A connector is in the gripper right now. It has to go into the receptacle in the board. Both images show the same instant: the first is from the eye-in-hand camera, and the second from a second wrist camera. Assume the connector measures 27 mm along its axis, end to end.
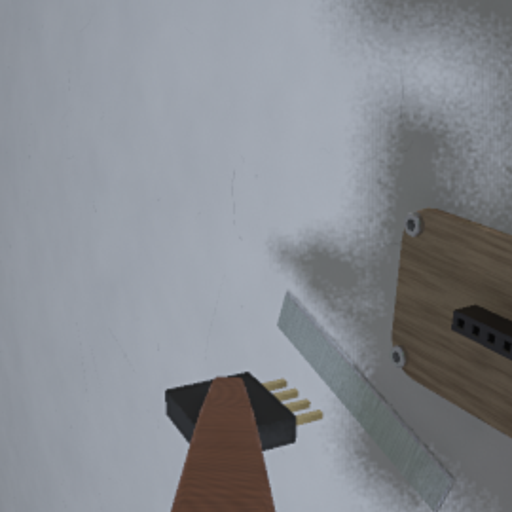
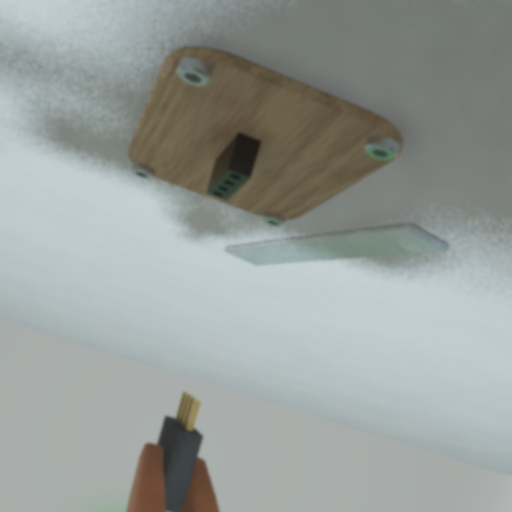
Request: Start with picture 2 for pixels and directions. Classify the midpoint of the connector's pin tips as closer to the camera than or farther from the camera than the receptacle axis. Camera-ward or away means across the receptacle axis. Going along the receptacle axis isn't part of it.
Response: Farther
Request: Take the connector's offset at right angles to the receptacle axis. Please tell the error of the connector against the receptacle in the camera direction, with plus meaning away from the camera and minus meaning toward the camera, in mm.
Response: +8 mm
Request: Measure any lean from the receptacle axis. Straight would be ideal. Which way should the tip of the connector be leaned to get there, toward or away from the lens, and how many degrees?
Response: Away from the lens, 6°
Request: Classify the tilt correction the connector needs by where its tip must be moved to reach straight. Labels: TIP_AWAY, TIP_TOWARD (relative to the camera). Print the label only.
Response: TIP_AWAY
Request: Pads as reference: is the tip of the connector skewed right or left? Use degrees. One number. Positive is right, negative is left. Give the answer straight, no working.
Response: -3
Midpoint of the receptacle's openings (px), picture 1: [482, 334]
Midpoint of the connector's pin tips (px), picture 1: [302, 397]
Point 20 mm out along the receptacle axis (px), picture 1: [423, 351]
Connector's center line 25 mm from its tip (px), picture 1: [192, 424]
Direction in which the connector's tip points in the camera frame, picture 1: [0.89, -0.18, 0.41]
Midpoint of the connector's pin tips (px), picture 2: [191, 395]
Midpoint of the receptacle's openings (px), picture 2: [226, 186]
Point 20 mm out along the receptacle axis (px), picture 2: [201, 271]
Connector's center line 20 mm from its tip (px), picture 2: [169, 474]
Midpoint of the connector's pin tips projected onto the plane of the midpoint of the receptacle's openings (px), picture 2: [248, 204]
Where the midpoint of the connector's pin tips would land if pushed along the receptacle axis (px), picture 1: [459, 352]
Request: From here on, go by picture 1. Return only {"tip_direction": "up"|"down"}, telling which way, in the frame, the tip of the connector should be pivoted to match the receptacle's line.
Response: {"tip_direction": "up"}
